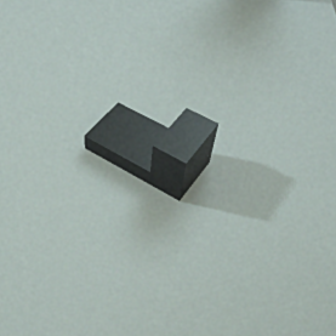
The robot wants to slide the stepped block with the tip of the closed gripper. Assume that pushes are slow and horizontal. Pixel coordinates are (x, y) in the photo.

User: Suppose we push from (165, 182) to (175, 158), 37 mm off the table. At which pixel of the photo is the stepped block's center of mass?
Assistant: (160, 148)

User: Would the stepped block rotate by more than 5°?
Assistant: Yes
